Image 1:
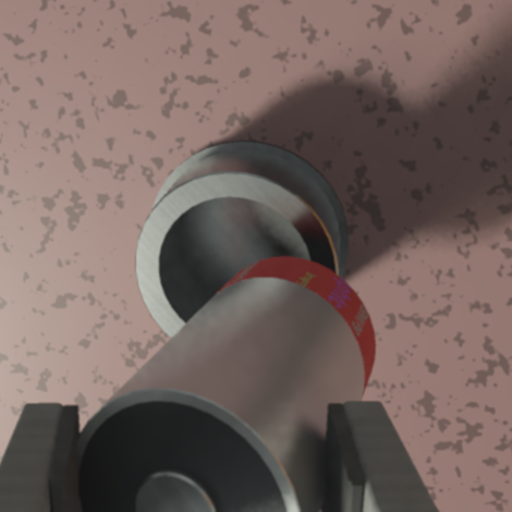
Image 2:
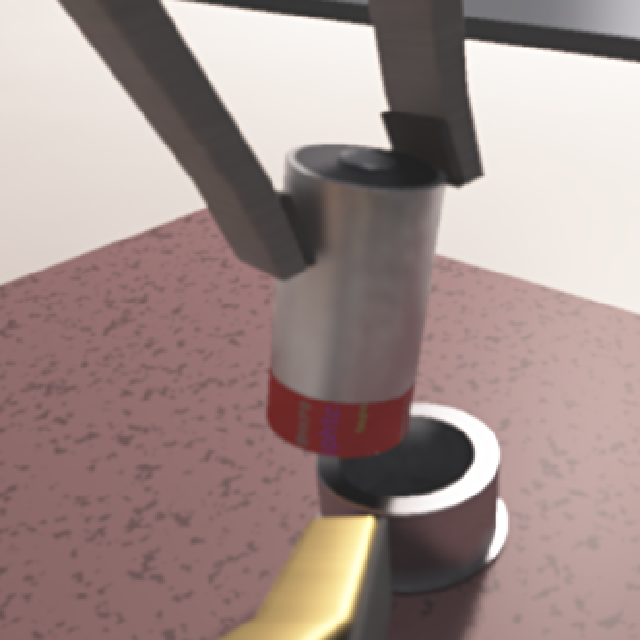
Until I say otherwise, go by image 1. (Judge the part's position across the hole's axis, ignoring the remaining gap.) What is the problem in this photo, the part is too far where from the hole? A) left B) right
B
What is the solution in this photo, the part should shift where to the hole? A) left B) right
A
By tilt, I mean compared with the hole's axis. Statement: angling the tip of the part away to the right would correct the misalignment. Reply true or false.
false
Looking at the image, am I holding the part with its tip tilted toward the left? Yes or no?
No
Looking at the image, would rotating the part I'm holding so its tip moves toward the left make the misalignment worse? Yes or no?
No
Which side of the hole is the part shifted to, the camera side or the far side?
The far side, 5 mm.
